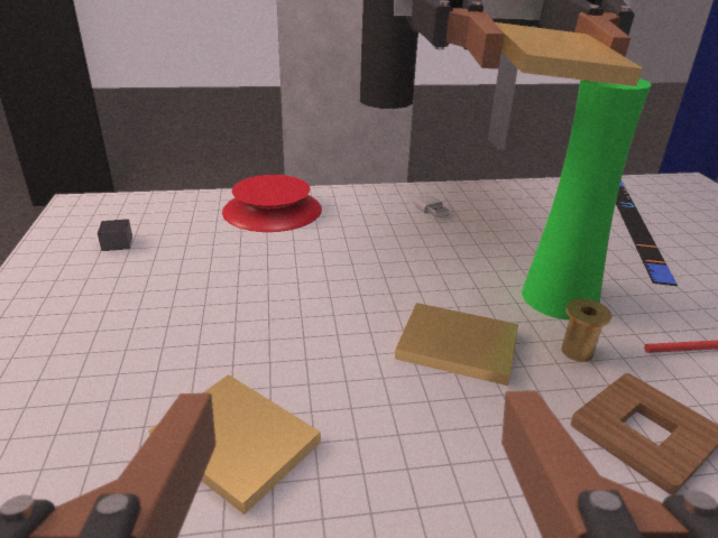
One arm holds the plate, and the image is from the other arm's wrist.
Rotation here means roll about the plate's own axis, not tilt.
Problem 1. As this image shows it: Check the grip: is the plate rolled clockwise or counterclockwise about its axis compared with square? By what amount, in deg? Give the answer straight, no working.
5° clockwise
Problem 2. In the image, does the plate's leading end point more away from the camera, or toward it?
toward
